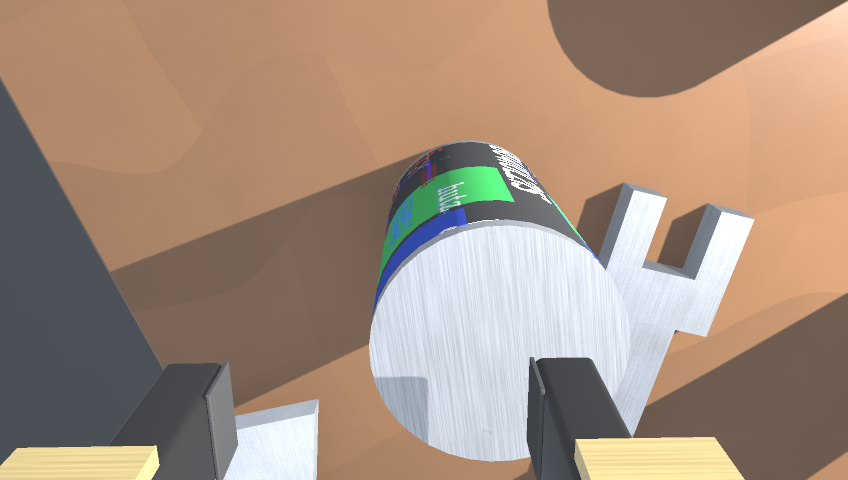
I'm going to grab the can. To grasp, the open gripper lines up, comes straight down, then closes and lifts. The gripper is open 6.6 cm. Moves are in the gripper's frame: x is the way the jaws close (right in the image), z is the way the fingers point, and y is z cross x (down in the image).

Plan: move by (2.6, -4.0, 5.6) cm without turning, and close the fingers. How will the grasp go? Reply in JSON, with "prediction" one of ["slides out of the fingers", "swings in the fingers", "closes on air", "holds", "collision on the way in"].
{"prediction": "slides out of the fingers"}
